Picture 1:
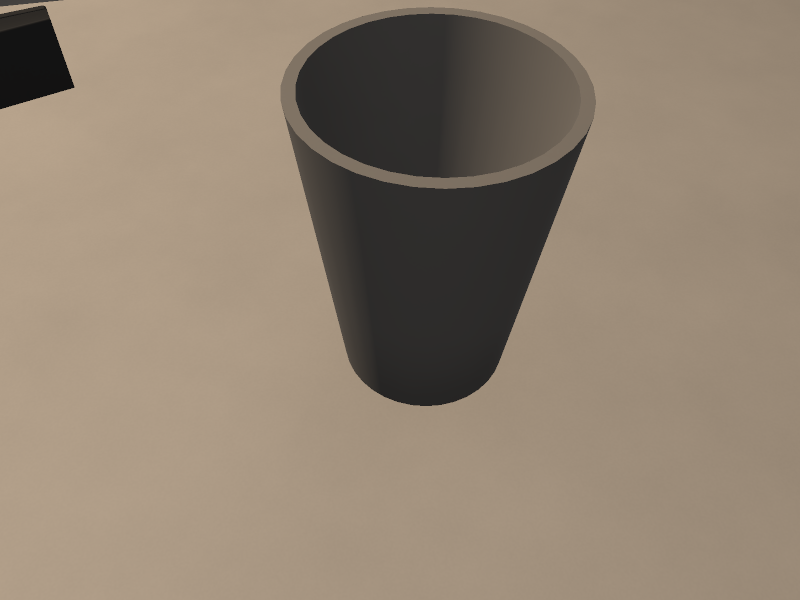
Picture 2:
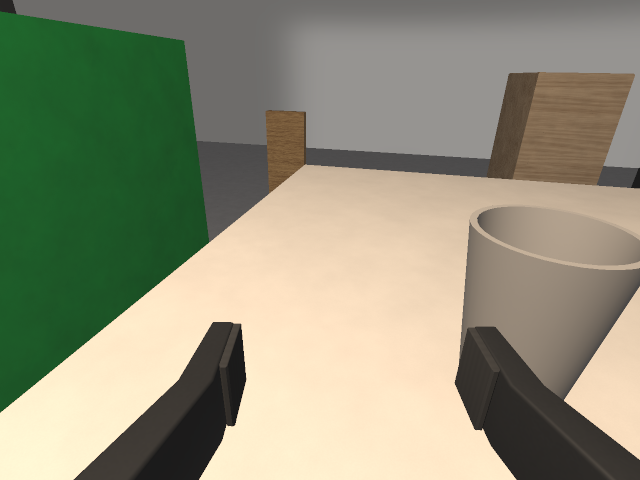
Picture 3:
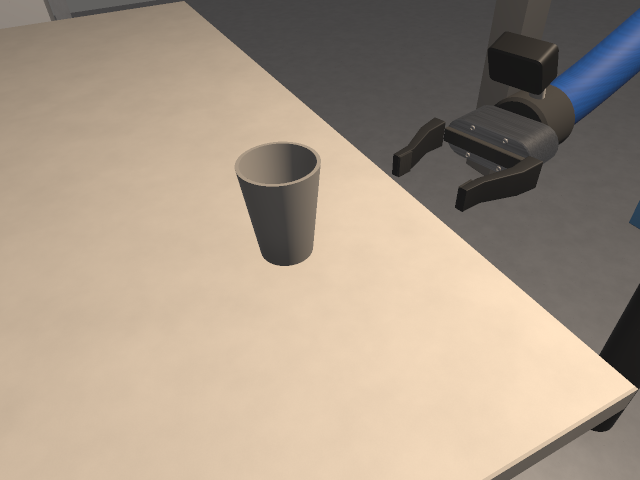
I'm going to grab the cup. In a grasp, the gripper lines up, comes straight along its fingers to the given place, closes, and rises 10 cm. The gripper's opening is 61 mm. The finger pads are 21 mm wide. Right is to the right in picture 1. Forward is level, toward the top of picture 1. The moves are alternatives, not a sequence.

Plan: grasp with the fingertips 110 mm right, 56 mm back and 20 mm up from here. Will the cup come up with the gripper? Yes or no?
No

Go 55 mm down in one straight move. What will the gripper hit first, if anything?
Nothing

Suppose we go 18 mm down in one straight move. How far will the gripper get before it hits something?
All the way

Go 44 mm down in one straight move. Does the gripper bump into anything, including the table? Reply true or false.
false
